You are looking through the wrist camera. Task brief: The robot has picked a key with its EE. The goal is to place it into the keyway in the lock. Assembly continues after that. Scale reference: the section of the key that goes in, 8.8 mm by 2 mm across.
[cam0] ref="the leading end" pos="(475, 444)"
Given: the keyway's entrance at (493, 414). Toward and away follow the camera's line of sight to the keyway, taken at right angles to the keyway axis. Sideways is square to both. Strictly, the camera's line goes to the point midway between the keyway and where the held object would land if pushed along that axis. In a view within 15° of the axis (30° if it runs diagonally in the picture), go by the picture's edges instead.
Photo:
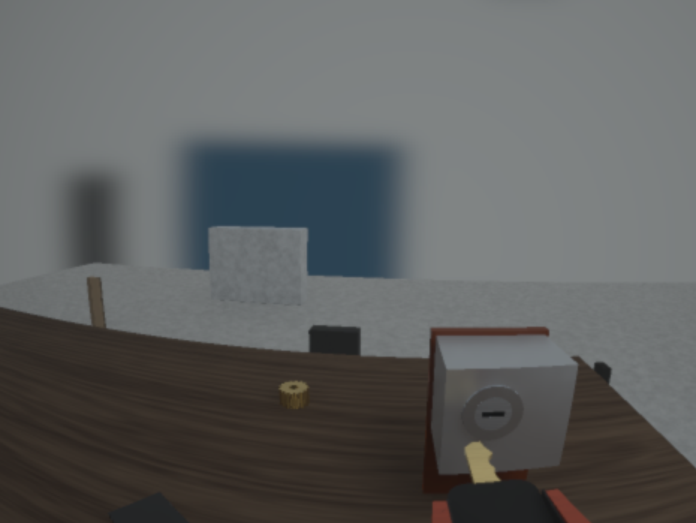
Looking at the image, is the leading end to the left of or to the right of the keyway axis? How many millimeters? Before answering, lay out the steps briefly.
Leading end at (475, 444), keyway at (493, 414)
Gap along the axis ≈ 19.0 mm
Pushed straight in, it lands at (466, 417)
Its miss has a component of 25.8 px left
Scale that way ≈ 2.63 px/mm
Offset = 25.8 / 2.63 = 9.8 mm
Final answer: Left, 9.8 mm
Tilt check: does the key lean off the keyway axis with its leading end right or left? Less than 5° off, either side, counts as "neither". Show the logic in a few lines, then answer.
Leading end at (475, 444)
30 mm back along its center line: (494, 502)
If it were straight, that would be at (494, 500)
The difference has a component of 1.1 px left
At about 3.61 px/mm, that's 1.1 / 3.61 = 0.3 mm
Its tail end leans asin(0.3 / 30) = 1° that way, so its leading end points right
Final answer: neither
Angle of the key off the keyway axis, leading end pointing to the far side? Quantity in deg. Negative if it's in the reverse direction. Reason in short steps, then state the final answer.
Leading end at (475, 444)
30 mm back along its center line: (494, 502)
If it were straight, that would be at (494, 500)
The difference has a component of 2.0 px to the far side
At about 2.44 px/mm, that's 2.0 / 2.44 = 0.8 mm
Its tail end leans asin(0.8 / 30) = 2° that way, so its leading end points to the near side
Final answer: -2
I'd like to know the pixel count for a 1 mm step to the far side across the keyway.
2.1
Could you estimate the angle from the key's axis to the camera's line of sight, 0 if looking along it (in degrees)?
37°
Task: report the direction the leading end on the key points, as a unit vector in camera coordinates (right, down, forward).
[-0.04, -0.13, 0.99]
